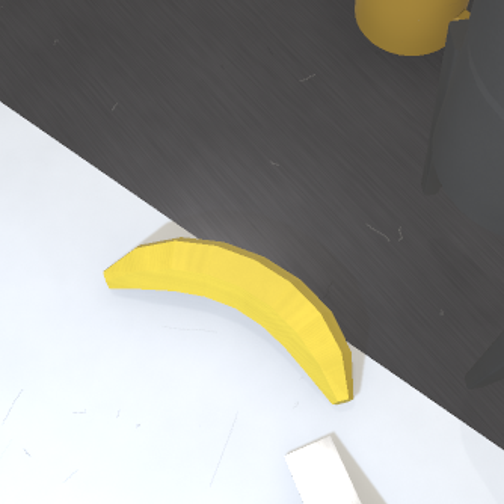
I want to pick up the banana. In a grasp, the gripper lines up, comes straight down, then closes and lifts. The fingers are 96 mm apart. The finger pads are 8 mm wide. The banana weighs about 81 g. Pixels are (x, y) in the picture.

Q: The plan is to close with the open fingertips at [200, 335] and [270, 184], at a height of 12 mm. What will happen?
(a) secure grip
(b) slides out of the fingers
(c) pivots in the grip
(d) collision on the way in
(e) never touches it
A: a
